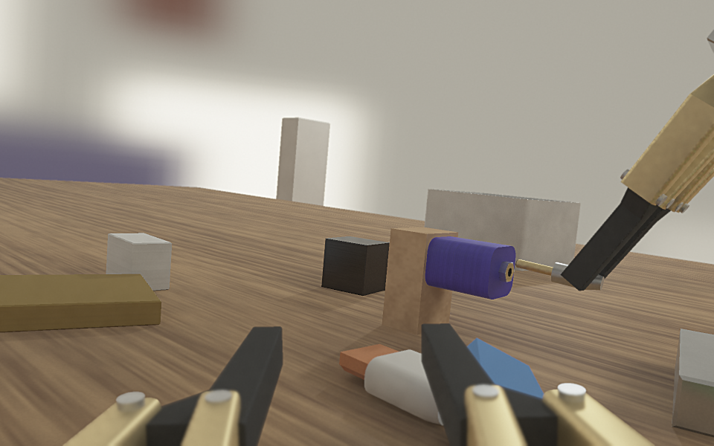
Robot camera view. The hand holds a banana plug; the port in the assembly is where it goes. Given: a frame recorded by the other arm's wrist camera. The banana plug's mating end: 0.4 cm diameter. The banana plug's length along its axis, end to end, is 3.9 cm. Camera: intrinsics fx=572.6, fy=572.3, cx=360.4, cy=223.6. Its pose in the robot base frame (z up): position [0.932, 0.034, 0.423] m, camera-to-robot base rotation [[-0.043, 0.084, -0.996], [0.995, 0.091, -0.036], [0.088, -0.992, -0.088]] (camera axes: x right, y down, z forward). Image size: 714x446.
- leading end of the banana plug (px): x=516, y=263
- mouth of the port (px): x=509, y=272
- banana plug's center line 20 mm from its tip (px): x=558, y=273
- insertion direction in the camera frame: [-0.78, -0.12, 0.62]
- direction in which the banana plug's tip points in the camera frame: [-0.82, -0.19, 0.54]
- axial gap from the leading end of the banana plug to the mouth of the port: 2.8 mm
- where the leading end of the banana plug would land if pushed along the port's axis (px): x=511, y=262
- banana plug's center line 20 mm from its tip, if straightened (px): x=558, y=270
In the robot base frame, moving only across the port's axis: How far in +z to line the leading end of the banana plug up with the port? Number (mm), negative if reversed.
-5.0
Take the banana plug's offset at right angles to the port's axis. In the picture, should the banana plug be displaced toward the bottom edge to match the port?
Yes
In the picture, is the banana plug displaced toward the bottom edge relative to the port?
No
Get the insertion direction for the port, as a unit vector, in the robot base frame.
[-0.59, -0.81, 0.00]
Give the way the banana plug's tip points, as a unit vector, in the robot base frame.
[-0.52, -0.85, 0.07]
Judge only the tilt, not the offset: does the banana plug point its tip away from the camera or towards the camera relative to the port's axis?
towards
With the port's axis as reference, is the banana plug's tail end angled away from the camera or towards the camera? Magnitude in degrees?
5° away
